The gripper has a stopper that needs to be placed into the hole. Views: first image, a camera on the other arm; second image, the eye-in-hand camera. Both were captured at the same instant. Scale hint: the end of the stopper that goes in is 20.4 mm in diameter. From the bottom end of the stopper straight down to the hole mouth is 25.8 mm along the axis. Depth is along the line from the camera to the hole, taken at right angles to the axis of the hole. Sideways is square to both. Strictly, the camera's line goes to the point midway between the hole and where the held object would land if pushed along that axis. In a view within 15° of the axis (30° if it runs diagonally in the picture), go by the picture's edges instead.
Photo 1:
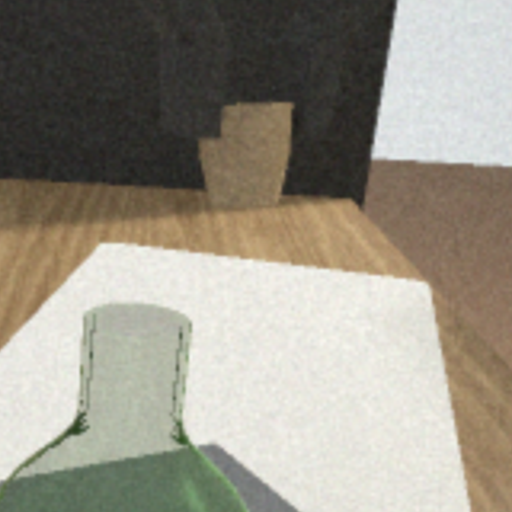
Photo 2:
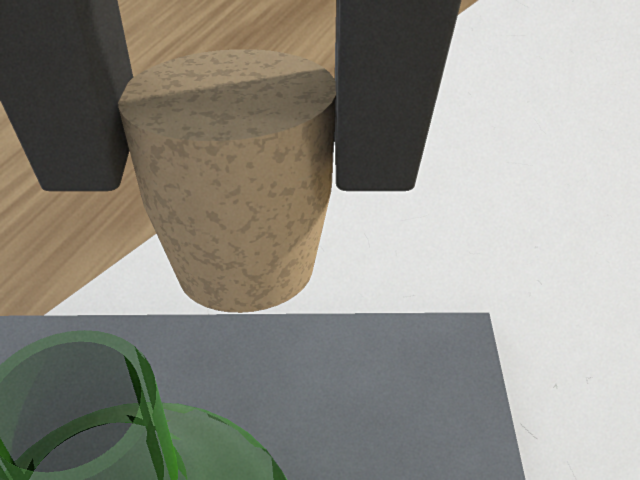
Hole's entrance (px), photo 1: (137, 320)
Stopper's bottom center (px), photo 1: (244, 203)
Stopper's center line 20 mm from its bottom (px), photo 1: (244, 115)
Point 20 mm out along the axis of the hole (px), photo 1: (144, 236)
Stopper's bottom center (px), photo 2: (246, 268)
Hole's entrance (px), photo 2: (65, 402)
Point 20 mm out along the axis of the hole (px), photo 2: (25, 311)
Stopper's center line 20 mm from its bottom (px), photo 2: (230, 112)
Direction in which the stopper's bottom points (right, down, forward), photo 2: [0.02, 0.82, 0.58]
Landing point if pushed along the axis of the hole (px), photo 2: (258, 392)
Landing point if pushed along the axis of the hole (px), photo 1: (231, 307)
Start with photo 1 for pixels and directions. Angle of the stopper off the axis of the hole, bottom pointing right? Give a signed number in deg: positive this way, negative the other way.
7
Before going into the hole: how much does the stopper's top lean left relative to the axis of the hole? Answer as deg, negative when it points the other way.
7
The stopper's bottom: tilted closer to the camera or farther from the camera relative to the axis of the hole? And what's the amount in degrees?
Closer, 8°
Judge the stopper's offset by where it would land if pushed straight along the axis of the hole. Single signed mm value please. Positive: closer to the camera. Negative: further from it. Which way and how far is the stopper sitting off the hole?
-15.7
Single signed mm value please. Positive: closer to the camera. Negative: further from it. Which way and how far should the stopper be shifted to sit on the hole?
15.7
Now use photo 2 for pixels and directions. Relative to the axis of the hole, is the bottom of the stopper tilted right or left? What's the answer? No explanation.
Left
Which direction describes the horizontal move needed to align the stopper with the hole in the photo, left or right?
Left
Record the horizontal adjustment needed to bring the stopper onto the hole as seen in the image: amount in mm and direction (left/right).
25.7 mm left
